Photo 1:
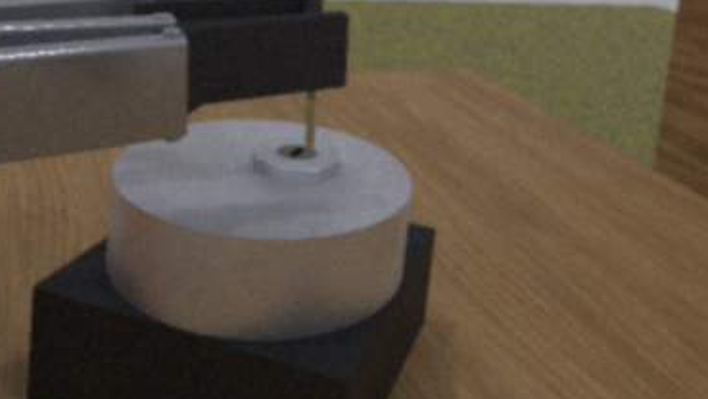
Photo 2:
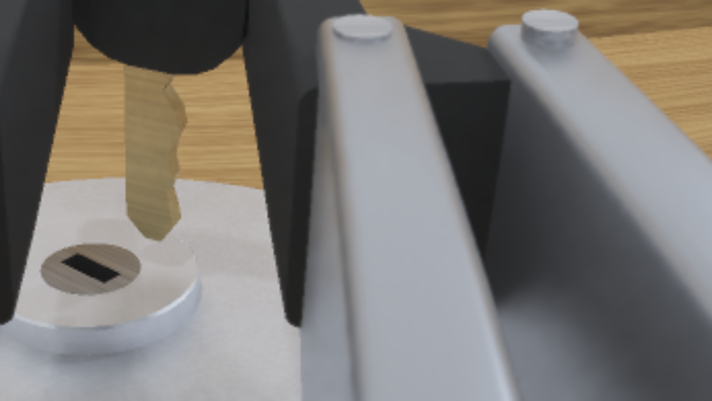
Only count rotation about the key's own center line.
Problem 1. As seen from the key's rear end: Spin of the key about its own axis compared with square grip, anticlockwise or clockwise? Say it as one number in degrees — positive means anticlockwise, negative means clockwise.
-25

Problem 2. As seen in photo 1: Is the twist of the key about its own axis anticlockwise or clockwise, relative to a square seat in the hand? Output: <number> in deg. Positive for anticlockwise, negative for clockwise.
-25

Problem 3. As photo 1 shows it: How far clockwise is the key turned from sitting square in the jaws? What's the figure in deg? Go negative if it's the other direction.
25
